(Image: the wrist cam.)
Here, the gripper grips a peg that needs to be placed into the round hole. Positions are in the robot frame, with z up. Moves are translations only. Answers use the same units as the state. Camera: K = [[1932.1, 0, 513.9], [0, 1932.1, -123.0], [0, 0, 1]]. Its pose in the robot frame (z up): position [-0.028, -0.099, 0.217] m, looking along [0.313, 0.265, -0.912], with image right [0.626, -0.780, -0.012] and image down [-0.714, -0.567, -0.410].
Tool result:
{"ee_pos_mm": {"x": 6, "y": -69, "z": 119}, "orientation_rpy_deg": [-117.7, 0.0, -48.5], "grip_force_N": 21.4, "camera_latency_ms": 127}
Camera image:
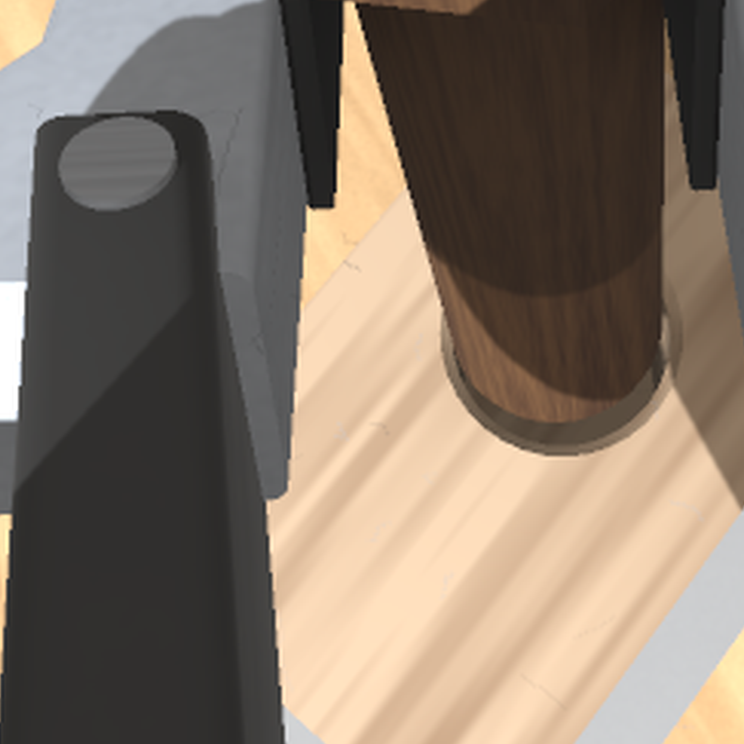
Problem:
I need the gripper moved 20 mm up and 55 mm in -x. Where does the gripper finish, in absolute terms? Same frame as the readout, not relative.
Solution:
{"x": -49, "y": -69, "z": 139}
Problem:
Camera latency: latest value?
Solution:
127 ms
